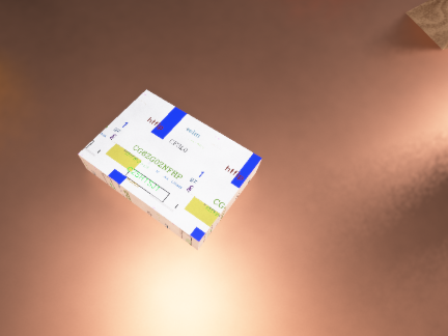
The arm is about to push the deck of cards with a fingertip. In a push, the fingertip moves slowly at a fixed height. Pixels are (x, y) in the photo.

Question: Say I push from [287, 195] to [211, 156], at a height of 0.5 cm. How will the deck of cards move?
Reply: It slides, and turns counterclockwise by about 20° (seen from above).
